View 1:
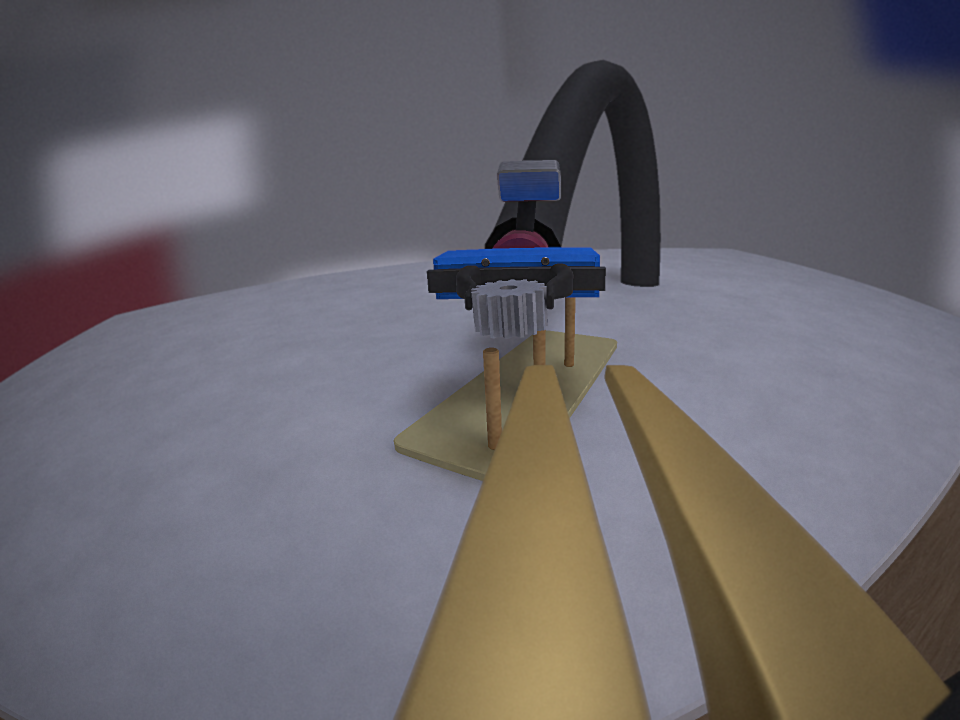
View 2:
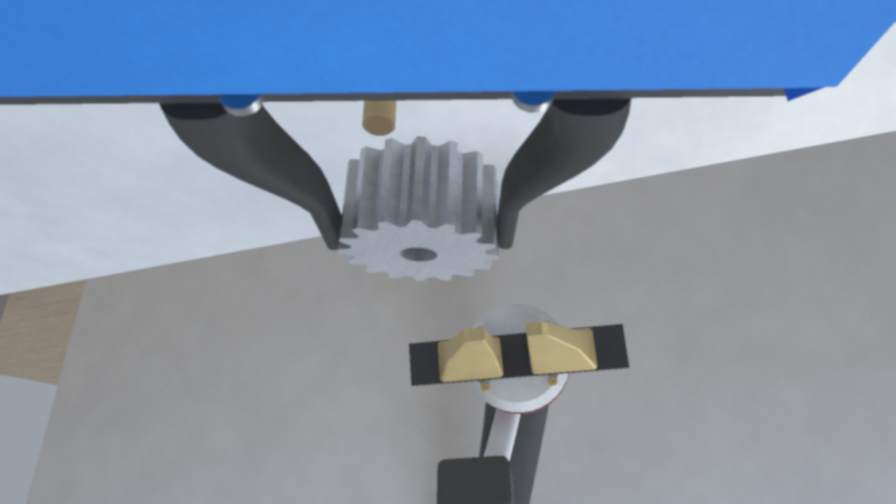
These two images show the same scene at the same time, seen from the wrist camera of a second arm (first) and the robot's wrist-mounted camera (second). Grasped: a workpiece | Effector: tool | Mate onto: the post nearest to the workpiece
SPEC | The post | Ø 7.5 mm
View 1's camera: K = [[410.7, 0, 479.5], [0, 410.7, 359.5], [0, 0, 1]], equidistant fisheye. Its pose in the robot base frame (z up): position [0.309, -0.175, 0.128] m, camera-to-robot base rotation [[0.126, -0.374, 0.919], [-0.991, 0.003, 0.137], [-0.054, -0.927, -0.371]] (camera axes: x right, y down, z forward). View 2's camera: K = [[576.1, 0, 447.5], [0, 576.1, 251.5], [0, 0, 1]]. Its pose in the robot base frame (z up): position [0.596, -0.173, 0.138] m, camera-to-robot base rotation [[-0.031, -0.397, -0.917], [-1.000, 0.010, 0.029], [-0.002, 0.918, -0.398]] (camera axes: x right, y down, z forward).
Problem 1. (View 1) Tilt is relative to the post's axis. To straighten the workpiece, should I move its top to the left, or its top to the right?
Top to the right
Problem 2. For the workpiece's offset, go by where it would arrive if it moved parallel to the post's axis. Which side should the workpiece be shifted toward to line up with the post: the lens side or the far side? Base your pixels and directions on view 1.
the far side
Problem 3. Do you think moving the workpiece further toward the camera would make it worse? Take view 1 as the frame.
Yes
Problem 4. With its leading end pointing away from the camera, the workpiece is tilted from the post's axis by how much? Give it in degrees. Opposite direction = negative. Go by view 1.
1
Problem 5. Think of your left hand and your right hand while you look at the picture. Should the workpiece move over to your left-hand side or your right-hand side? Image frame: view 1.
It should move over to the left-hand side.
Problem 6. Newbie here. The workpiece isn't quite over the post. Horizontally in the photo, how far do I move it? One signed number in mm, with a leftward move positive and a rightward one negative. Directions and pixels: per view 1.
+10 mm
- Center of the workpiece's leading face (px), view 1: (511, 326)
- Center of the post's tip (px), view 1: (490, 349)
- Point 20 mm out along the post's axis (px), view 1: (488, 308)
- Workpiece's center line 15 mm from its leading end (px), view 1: (508, 294)
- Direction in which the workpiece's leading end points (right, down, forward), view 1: [0.09, 0.92, 0.39]
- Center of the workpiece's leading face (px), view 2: (422, 178)
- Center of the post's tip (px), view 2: (378, 128)
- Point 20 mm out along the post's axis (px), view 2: (373, 207)
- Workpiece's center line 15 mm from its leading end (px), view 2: (419, 241)
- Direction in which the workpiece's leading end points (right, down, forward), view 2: [0.03, -0.93, 0.38]
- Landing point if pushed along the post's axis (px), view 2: (423, 132)
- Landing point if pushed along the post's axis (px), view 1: (511, 351)
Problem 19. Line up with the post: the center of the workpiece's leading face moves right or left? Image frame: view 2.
Left
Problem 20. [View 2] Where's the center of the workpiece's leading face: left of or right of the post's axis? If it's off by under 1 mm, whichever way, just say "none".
Right
